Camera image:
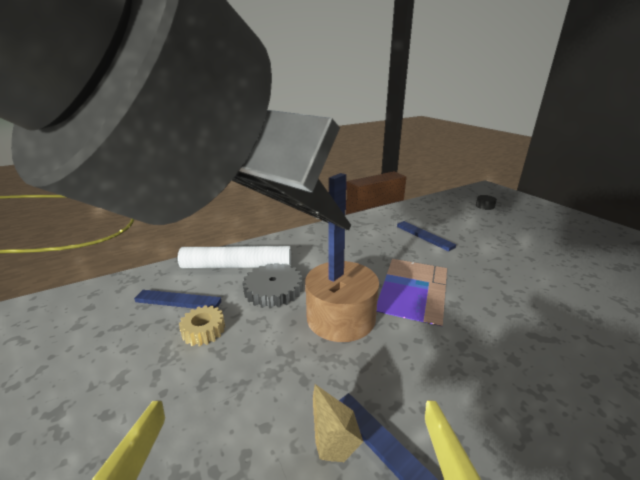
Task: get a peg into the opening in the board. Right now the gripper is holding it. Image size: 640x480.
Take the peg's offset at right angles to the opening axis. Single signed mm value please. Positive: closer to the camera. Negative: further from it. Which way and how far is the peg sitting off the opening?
4.0
